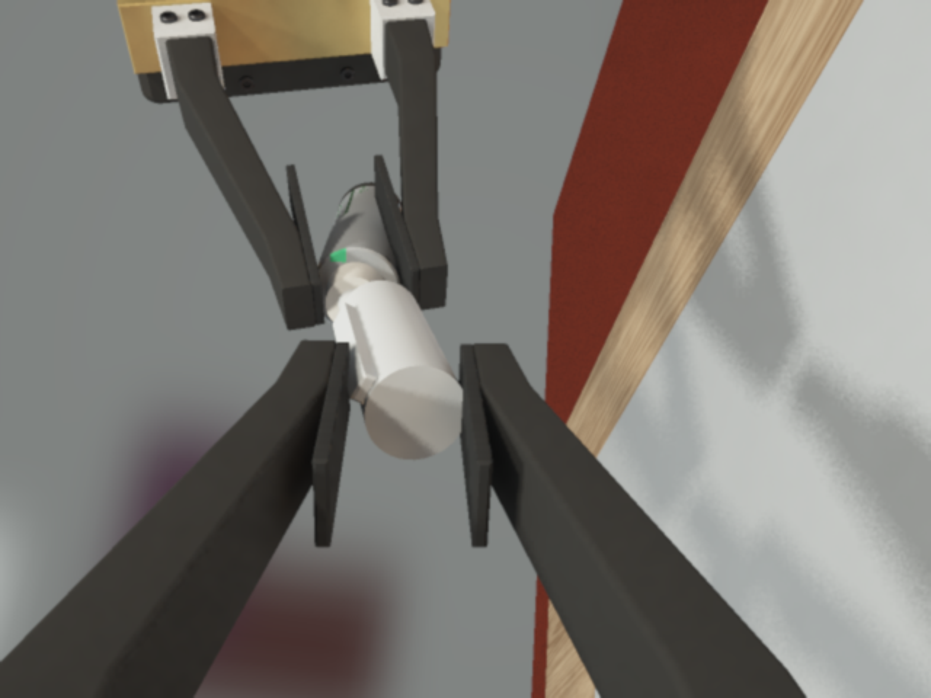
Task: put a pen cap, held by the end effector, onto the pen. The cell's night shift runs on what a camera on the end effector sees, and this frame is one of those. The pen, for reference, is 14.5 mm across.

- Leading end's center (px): x=379, y=318
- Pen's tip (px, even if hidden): x=351, y=313
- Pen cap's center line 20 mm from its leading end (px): x=392, y=351
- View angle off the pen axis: 18.8 deg
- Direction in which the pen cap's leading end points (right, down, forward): [-0.21, -0.36, 0.91]
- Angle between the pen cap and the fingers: 9.1 deg
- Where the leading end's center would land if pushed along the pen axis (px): x=380, y=312
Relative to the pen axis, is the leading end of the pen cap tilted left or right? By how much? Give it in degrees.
9.0 deg left
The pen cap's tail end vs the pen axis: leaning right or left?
Right
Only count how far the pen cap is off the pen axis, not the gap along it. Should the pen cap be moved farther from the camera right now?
Yes
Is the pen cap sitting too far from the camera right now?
No
